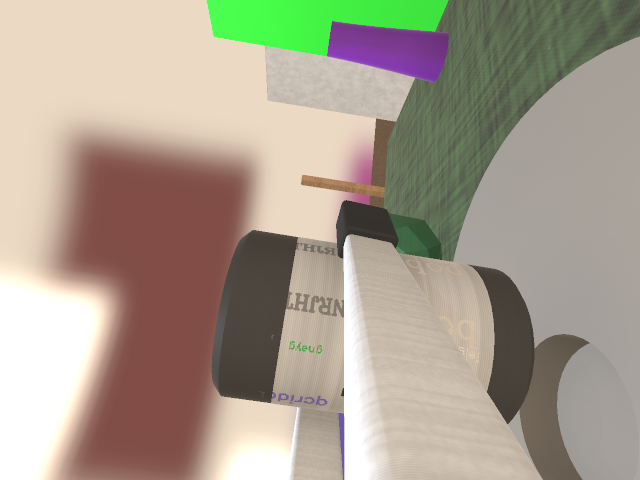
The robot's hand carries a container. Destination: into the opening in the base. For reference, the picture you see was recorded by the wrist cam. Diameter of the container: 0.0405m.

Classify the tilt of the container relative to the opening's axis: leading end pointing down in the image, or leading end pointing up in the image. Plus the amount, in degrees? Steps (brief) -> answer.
Leading end at x=489, y=346
50 mm back along its center line: x=298, y=318
If it were straight, that would be at x=298, y=320
The difference has a component of 2.1 px up in the image
At about 4.04 px/mm, that's 2.1 / 4.04 = 0.5 mm
Its rear end leans asin(0.5 / 50) = 1° that way, so its leading end points down in the image
Answer: Down, 1°

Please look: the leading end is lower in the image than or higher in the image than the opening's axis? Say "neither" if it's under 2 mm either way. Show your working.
Leading end at x=489, y=346, opening at x=566, y=415
Gap along the axis ≈ 23.1 mm
Pushed straight in, it lands at x=574, y=358
Its miss has a component of 58.4 px up in the image
Scale that way ≈ 4.06 px/mm
Offset = 58.4 / 4.06 = 14.4 mm
Answer: Higher

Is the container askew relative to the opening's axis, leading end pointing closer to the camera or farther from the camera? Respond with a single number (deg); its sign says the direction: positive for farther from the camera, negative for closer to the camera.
+1

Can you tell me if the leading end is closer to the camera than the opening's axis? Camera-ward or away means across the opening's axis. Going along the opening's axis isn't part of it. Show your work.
Leading end at x=489, y=346, opening at x=566, y=415
Gap along the axis ≈ 23.1 mm
Pushed straight in, it lands at x=574, y=358
Its miss has a component of 11.9 px closer to the camera
Scale that way ≈ 2.8 px/mm
Offset = 11.9 / 2.8 = 4.2 mm
Answer: Yes
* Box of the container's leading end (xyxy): [457, 277, 534, 424]
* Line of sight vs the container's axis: 61°
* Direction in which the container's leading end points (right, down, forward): [0.99, 0.16, 0.05]
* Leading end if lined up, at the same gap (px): x=480, y=404
